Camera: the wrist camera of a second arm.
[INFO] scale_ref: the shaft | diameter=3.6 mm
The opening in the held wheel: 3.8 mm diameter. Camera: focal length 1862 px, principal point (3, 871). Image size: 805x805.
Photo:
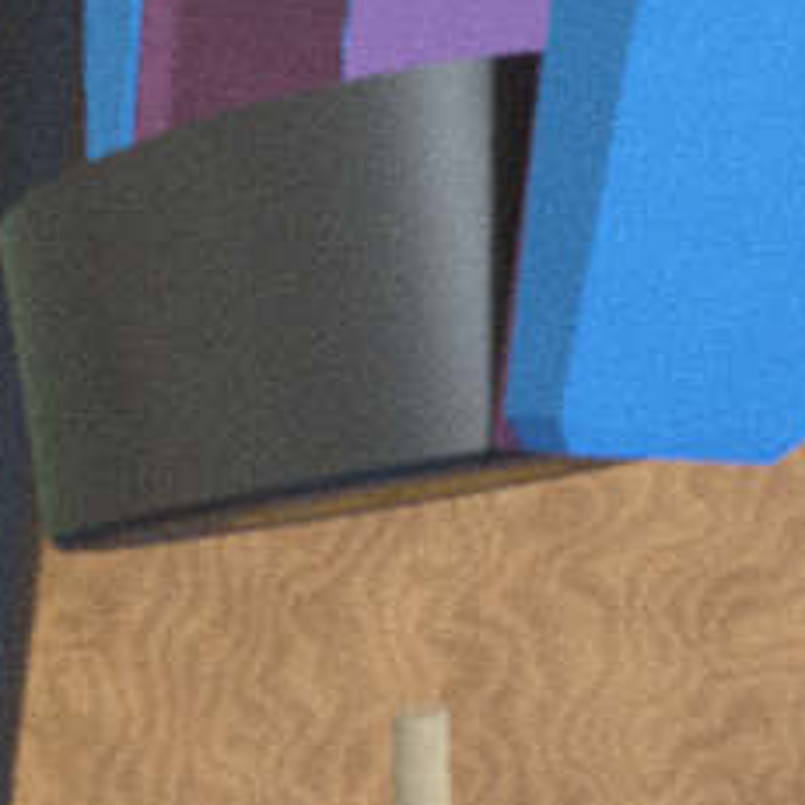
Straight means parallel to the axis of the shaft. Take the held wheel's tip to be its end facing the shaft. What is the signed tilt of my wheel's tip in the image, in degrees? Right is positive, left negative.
6°
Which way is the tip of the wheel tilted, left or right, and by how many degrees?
Right, 6 degrees
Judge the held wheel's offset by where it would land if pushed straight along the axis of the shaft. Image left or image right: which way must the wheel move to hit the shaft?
Image right
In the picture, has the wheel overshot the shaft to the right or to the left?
It has overshot to the left.
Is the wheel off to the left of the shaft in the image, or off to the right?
It's off to the left.
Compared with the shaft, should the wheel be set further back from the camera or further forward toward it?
Further forward
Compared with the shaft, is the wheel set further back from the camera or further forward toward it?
Further back
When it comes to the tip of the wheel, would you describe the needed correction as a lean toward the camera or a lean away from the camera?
Away
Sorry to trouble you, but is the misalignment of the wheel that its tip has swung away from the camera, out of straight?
No
